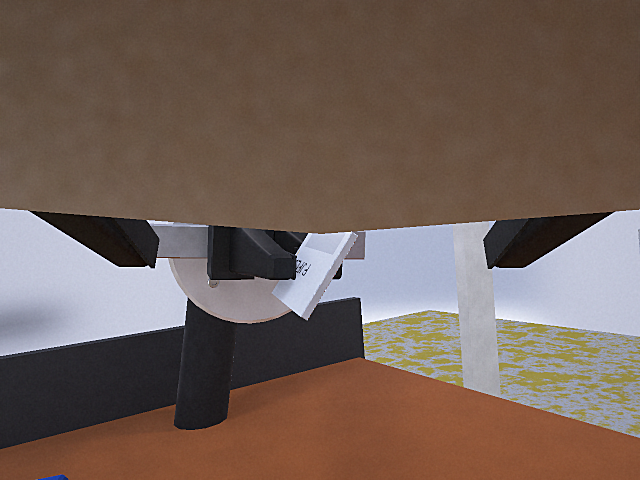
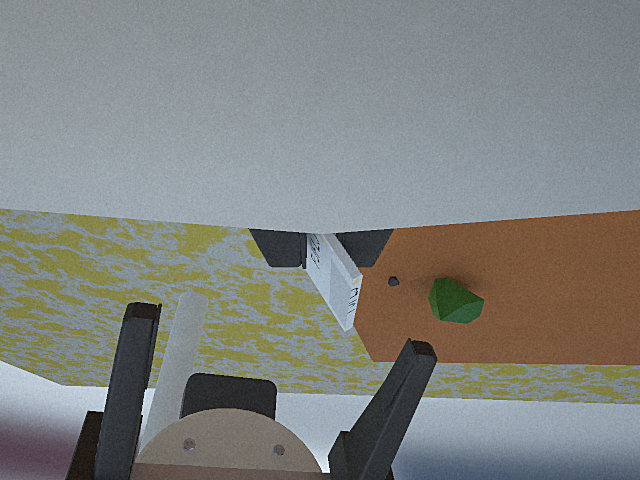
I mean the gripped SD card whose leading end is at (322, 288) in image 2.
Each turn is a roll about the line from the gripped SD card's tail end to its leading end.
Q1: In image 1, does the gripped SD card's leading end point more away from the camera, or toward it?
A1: toward

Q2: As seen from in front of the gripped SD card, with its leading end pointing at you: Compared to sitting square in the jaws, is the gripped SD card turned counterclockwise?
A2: no
